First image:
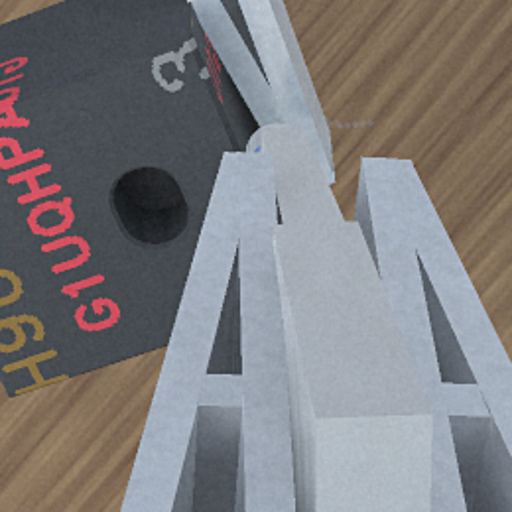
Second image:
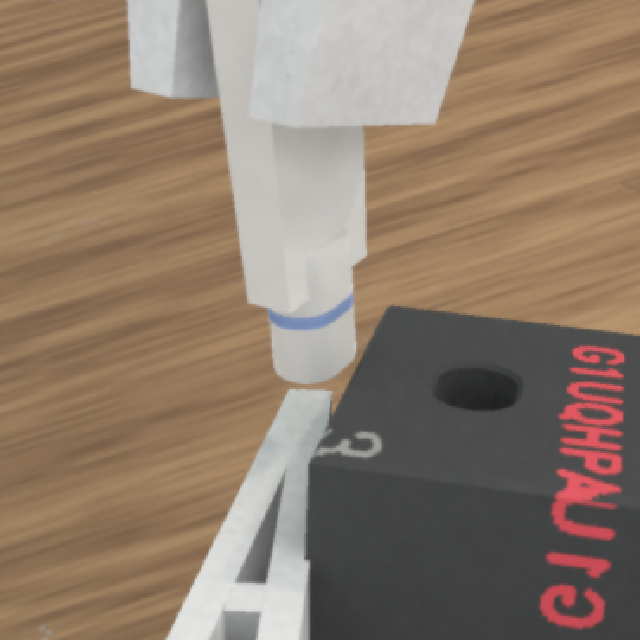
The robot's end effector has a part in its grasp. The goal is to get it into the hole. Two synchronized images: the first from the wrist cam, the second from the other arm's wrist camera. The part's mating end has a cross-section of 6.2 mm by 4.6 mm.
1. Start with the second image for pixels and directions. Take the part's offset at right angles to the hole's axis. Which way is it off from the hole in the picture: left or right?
Left

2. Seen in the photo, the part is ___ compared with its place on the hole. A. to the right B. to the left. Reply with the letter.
B

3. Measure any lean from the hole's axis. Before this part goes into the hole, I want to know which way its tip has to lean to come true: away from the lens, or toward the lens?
Toward the lens

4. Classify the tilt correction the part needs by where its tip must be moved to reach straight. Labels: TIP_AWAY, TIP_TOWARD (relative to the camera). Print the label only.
TIP_TOWARD

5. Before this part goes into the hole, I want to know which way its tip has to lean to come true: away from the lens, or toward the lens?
Toward the lens

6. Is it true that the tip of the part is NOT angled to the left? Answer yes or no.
yes

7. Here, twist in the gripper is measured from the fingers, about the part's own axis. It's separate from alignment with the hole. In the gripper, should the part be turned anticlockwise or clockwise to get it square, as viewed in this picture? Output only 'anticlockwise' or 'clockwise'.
clockwise

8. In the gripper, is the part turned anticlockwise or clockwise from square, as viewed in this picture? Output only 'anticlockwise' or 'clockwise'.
anticlockwise

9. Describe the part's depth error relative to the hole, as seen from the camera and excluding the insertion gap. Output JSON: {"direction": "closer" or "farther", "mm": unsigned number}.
{"direction": "farther", "mm": 0.9}

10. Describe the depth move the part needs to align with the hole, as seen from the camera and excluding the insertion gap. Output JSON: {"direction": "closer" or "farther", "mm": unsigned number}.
{"direction": "closer", "mm": 0.9}

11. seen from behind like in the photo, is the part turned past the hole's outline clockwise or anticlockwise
clockwise
